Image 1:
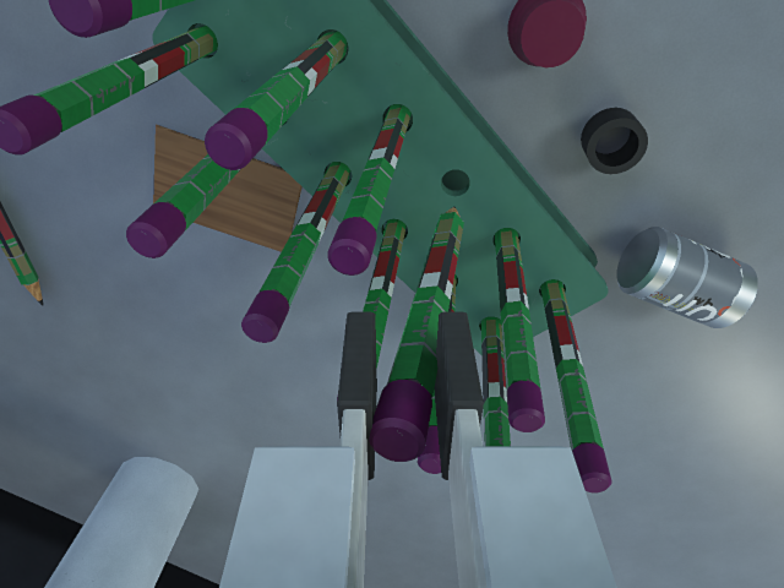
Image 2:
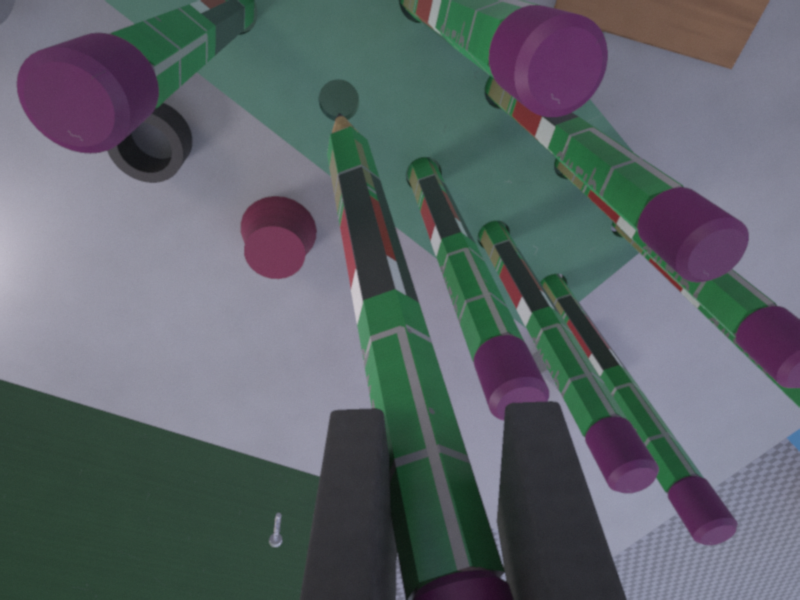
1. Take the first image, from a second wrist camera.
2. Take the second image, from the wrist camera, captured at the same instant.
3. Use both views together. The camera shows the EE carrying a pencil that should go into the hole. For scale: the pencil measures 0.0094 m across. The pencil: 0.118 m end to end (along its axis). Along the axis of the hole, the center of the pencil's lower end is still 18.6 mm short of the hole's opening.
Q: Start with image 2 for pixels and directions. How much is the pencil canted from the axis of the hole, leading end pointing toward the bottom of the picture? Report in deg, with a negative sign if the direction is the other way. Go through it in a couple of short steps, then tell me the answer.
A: Leading end at (339, 114)
50 mm back along its center line: (368, 231)
If it were straight, that would be at (344, 196)
The difference has a component of 37.9 px toward the bottom of the picture
At about 5.57 px/mm, that's 37.9 / 5.57 = 6.8 mm
Its back end leans asin(6.8 / 50) = 8° that way, so its leading end points toward the top of the picture
So: -8
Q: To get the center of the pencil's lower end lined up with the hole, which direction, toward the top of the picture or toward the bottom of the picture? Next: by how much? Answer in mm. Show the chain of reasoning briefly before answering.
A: Leading end at (339, 114), hole at (339, 100)
Gap along the axis ≈ 18.6 mm
Pushed straight in, it lands at (338, 96)
Its miss has a component of 4.1 px toward the top of the picture
Scale that way ≈ 3.86 px/mm
Offset = 4.1 / 3.86 = 1.1 mm
So: 1.1 mm down
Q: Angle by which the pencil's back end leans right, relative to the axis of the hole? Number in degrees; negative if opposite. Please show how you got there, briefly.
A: Leading end at (339, 114)
50 mm back along its center line: (368, 231)
If it were straight, that would be at (344, 196)
The difference has a component of 22.2 px right
At about 6.06 px/mm, that's 22.2 / 6.06 = 3.7 mm
Its back end leans asin(3.7 / 50) = 4° that way, so its leading end points left
So: 4
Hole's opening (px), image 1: (455, 183)
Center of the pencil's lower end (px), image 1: (454, 207)
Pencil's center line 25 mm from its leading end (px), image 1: (447, 232)
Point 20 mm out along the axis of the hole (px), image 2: (340, 120)
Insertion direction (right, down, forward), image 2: [-0.11, -0.56, 0.82]
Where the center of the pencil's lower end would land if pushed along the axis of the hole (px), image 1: (455, 185)
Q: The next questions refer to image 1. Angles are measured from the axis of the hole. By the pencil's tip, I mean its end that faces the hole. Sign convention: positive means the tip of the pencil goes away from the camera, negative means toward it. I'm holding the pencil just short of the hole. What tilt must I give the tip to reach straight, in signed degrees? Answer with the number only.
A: -8
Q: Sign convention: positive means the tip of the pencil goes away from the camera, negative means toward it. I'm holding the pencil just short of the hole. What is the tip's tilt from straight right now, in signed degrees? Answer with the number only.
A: 8
